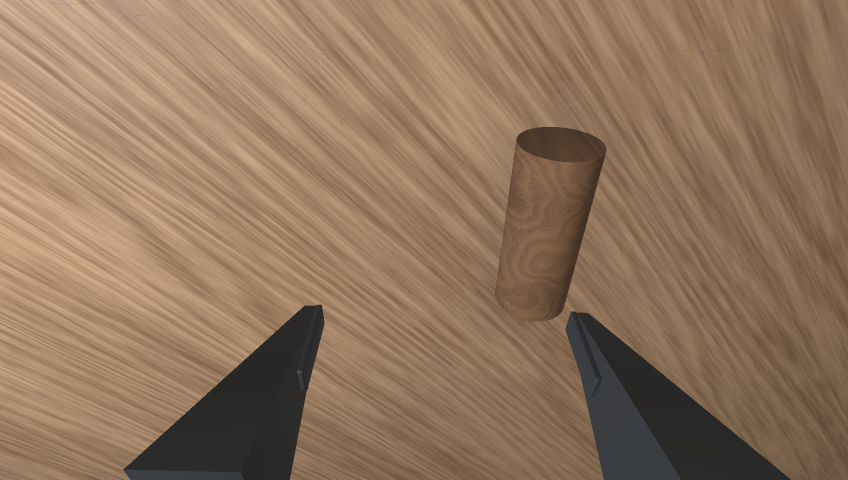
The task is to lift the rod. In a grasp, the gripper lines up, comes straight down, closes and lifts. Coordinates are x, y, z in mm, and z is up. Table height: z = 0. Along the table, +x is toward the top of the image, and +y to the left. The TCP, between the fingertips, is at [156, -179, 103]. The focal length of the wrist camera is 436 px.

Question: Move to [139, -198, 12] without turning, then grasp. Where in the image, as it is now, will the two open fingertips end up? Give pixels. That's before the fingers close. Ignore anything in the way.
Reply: [395, 214] and [551, 218]

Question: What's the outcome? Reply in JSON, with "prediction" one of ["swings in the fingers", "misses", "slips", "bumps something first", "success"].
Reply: {"prediction": "bumps something first"}

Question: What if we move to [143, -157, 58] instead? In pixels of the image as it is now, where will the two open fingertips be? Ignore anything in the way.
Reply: [297, 260] and [485, 265]

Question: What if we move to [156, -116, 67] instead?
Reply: [186, 249] and [391, 255]

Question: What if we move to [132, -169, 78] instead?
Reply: [319, 311] and [517, 316]

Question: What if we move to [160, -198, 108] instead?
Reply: [374, 316] and [629, 322]

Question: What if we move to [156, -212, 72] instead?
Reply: [420, 258] and [629, 264]

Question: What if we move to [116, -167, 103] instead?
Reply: [305, 385] and [516, 390]

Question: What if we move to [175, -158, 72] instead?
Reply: [276, 217] and [499, 223]

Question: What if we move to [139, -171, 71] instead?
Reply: [324, 287] and [520, 292]
